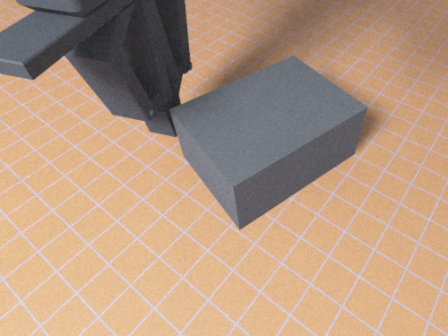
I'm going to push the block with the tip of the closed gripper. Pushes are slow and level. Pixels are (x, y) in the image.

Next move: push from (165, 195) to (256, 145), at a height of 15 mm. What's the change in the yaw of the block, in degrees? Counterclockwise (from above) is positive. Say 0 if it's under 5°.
0
